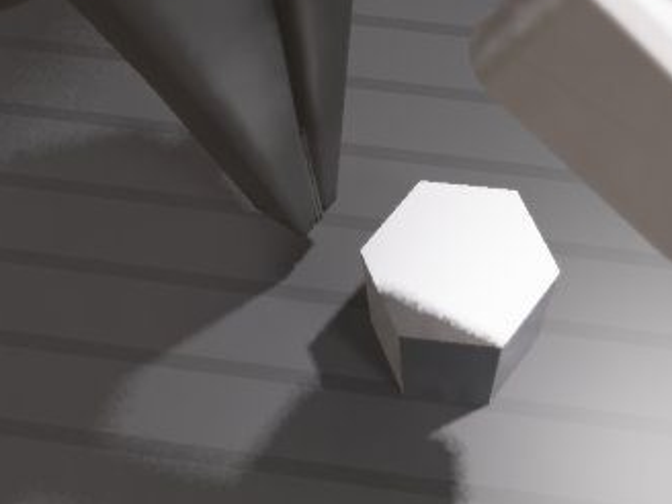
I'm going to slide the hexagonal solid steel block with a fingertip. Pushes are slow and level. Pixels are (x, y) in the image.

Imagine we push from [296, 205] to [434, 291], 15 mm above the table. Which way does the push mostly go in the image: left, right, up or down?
right

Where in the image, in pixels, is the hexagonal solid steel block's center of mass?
[456, 299]

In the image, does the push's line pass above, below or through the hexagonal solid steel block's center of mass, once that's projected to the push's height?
Through it

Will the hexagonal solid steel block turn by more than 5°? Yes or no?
No
